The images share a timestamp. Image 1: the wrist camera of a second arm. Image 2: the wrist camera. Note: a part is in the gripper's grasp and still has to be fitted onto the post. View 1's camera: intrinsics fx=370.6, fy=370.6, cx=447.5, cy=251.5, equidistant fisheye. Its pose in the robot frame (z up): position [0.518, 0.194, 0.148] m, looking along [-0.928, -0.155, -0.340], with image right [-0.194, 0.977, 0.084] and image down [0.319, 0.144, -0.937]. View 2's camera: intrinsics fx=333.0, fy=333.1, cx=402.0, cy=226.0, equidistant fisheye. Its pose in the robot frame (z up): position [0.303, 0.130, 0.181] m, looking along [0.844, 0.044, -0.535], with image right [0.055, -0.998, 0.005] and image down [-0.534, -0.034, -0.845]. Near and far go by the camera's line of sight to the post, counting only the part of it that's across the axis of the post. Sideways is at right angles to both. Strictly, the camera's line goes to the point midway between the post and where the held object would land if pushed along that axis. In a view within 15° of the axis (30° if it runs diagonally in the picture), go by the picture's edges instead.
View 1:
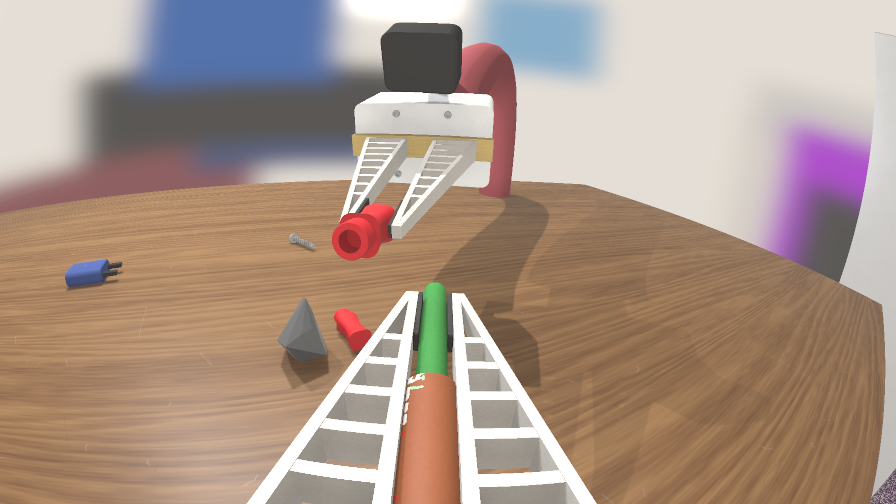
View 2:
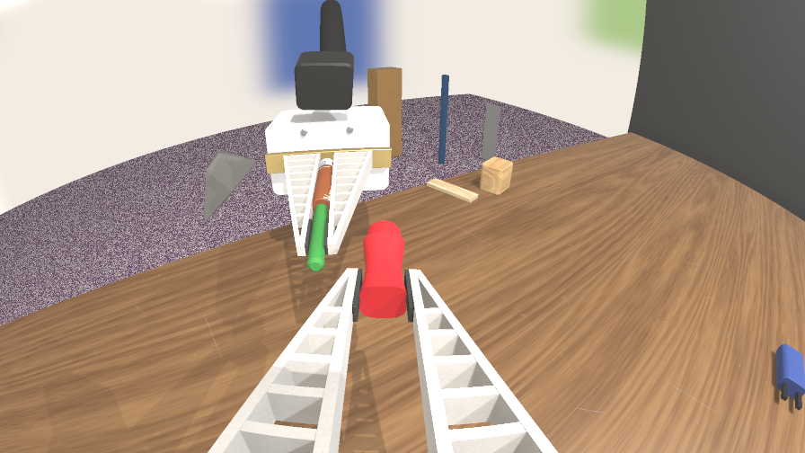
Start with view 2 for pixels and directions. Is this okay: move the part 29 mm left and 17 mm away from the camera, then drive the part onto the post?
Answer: Not yet. Swing the part's tail end 6° right and 6° toward the camera, pivoting on its leading end. Then make that move, and slide it straight on.

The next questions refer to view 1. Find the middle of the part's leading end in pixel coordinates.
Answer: x=349, y=241

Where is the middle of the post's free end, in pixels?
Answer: x=435, y=290

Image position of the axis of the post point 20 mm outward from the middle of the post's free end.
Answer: x=436, y=267

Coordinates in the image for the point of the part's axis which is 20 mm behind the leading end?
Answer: x=367, y=230

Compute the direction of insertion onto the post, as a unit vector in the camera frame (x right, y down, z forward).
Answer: [0.01, 0.35, -0.94]

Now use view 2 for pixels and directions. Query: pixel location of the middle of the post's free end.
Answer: x=315, y=266

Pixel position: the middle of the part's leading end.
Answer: x=383, y=233

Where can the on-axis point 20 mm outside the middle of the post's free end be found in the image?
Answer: x=312, y=299

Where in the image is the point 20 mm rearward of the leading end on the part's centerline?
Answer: x=383, y=269

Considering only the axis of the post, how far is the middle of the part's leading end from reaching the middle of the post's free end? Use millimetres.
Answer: 1 mm

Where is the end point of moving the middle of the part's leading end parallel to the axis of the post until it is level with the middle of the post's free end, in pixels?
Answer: x=383, y=231

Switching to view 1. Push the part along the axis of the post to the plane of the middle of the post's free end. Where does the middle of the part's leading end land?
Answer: x=348, y=242

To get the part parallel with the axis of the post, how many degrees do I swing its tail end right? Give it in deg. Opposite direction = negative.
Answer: -8

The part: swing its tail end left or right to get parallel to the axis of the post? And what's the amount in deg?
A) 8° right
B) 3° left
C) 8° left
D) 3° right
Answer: C

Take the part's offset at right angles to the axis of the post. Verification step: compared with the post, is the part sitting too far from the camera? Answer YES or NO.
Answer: NO

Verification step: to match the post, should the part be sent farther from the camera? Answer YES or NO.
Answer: YES
